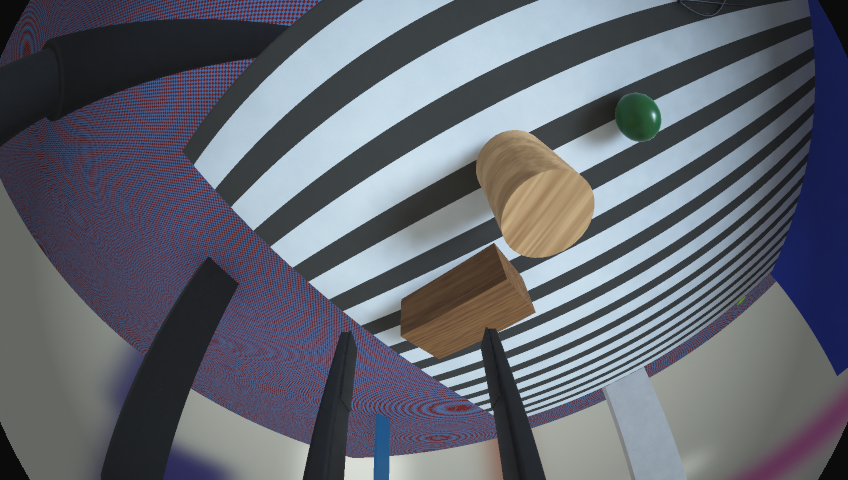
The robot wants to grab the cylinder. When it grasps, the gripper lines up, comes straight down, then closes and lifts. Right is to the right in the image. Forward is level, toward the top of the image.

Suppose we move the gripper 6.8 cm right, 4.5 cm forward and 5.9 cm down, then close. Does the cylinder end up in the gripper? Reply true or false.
true
